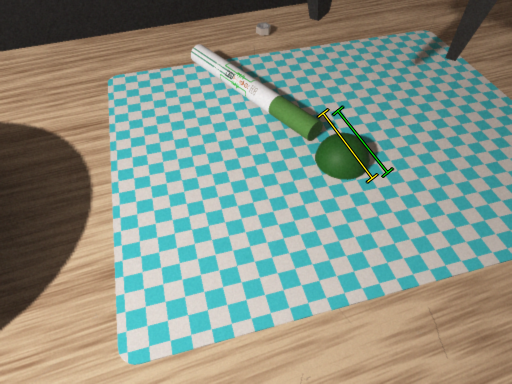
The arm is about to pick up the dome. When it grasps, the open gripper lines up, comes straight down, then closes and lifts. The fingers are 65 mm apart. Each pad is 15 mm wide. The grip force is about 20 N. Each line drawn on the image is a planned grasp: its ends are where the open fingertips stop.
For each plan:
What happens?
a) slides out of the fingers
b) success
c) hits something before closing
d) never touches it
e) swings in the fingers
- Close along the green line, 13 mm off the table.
a
